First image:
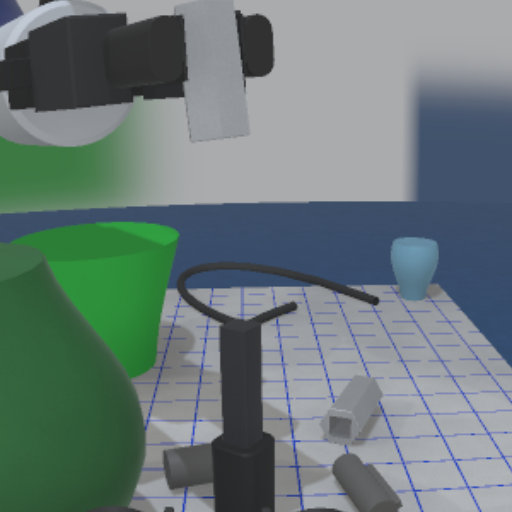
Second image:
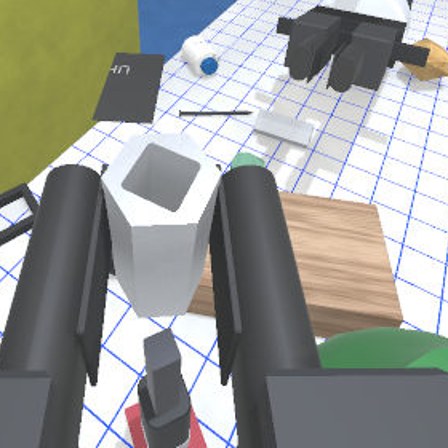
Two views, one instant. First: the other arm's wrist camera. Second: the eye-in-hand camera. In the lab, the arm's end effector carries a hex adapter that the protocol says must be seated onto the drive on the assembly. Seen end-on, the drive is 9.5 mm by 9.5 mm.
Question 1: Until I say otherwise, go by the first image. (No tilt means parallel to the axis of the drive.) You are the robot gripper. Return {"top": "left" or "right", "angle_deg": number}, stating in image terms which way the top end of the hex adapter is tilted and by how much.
{"top": "left", "angle_deg": 5}
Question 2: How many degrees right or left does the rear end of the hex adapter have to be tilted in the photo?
5° right.
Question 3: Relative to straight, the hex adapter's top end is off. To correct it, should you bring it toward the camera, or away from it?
toward
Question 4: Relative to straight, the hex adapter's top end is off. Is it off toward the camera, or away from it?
away
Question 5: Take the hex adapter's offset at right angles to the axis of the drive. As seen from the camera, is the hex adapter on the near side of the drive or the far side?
far
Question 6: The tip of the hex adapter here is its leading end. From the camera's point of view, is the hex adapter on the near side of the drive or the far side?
The far side.
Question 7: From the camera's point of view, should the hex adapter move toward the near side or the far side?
Toward the near side.
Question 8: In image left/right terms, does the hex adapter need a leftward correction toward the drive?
No
